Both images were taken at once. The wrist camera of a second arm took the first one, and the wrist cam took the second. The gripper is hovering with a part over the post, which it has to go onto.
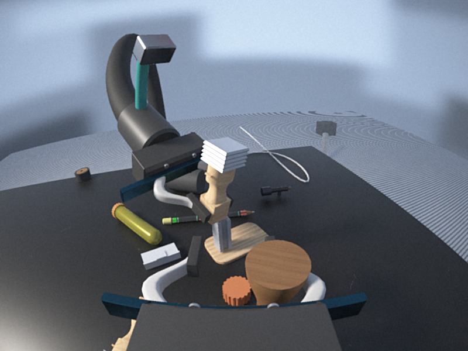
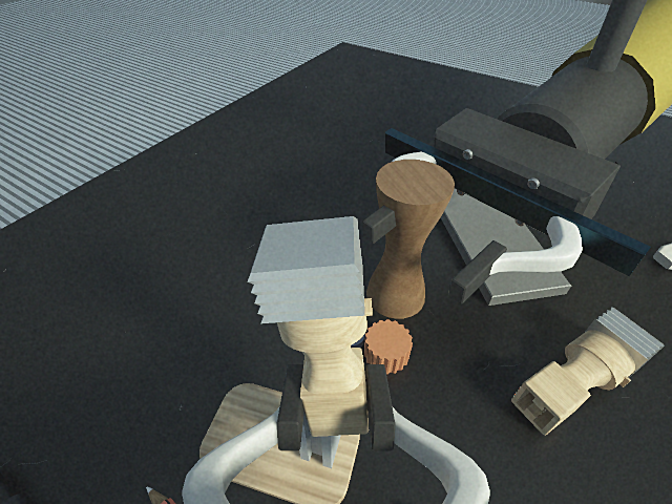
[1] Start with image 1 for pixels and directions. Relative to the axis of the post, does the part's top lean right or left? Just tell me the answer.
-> right
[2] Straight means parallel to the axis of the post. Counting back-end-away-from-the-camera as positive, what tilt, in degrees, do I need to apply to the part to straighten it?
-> 4 degrees
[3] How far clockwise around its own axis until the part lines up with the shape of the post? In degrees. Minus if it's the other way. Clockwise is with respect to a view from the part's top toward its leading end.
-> +16
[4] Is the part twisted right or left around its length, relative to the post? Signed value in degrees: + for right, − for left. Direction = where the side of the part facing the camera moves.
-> +16
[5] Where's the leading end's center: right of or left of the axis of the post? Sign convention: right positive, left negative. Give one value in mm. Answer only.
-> -8
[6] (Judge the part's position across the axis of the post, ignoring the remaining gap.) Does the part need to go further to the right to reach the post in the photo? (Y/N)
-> Y
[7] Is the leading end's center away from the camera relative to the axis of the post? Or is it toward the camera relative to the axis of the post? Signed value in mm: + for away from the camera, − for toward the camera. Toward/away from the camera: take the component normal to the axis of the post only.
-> -4
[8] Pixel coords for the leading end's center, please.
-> [212, 215]
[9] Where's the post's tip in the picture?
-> [220, 216]
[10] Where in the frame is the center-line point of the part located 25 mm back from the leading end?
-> [216, 193]
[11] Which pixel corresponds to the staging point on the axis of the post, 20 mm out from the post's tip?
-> [219, 199]
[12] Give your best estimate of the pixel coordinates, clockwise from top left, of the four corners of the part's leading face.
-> [197, 212], [213, 206], [227, 217], [211, 225]
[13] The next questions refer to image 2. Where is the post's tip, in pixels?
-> [318, 409]
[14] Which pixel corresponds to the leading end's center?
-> [340, 409]
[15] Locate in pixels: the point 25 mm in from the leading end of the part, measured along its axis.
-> [330, 363]
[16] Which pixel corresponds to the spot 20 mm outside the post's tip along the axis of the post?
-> [316, 385]
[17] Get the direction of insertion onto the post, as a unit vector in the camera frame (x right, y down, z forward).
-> [0.00, 0.70, 0.72]
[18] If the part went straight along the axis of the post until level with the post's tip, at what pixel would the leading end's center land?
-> [339, 416]
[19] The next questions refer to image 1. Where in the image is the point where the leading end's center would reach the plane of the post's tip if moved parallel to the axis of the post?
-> [212, 219]
